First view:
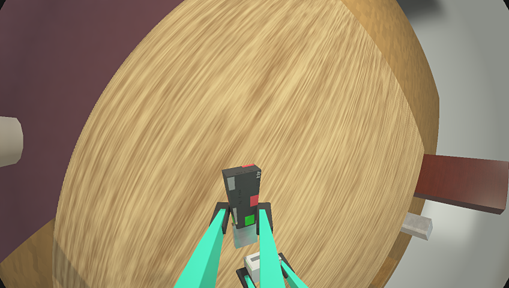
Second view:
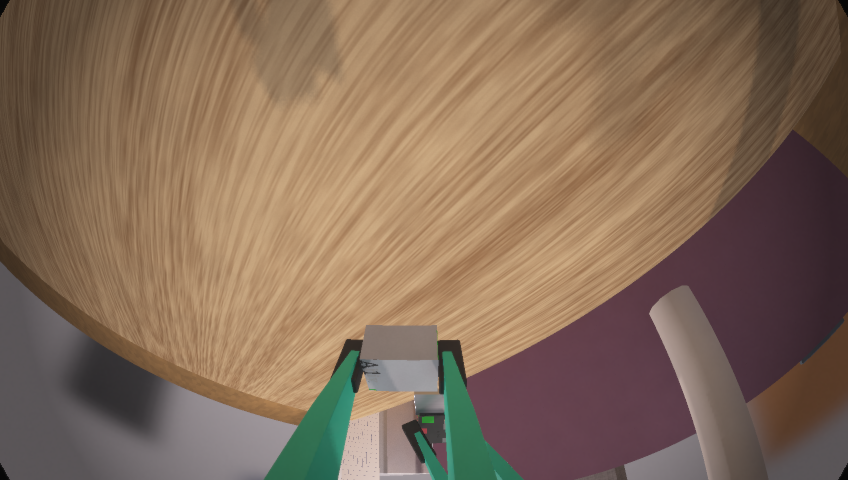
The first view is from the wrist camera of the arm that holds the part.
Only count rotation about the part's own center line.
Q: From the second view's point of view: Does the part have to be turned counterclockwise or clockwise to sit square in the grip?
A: counterclockwise
